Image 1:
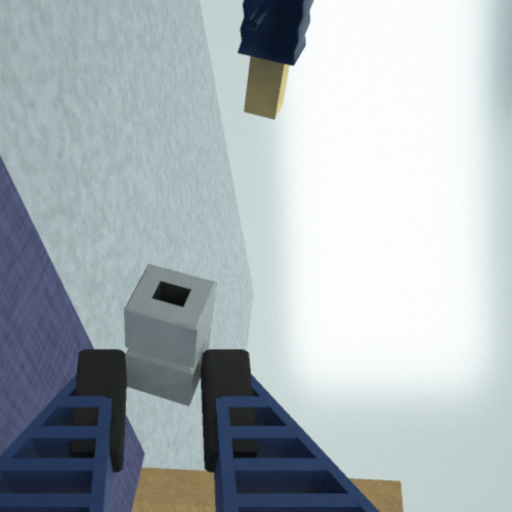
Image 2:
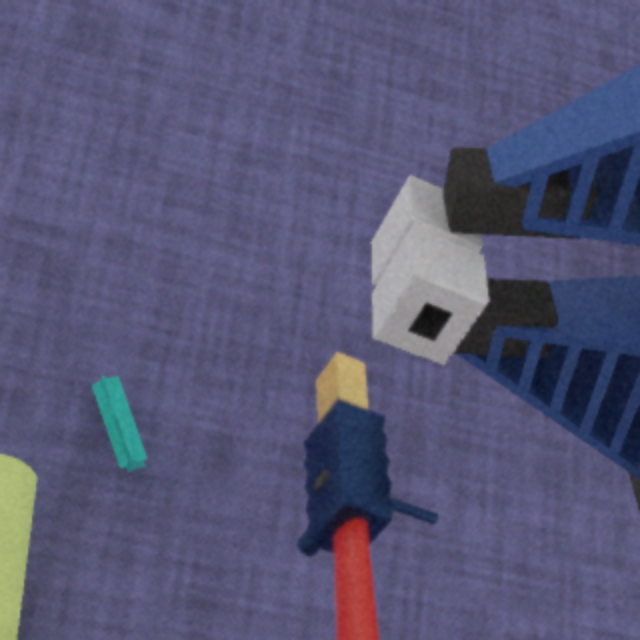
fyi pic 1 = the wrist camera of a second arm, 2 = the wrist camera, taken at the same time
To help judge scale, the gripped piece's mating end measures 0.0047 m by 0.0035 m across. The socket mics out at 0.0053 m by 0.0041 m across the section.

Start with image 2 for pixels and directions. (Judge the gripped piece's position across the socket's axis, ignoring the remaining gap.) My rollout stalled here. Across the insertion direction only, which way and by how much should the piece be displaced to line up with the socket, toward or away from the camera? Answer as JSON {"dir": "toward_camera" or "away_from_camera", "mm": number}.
{"dir": "away_from_camera", "mm": 14.2}
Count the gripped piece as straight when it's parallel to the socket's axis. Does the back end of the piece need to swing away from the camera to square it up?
No
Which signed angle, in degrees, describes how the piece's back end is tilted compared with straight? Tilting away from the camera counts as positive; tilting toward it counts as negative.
+2°
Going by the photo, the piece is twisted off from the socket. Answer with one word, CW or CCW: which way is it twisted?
CW
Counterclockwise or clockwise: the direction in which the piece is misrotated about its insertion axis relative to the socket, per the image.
clockwise
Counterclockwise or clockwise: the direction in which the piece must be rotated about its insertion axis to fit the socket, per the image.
counterclockwise
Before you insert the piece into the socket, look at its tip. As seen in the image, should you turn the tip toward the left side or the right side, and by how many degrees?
The right side, 3 degrees
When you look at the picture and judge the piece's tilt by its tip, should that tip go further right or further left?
The tip should go further right.
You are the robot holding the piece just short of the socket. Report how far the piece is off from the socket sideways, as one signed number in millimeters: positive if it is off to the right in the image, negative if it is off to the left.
-11.0 mm
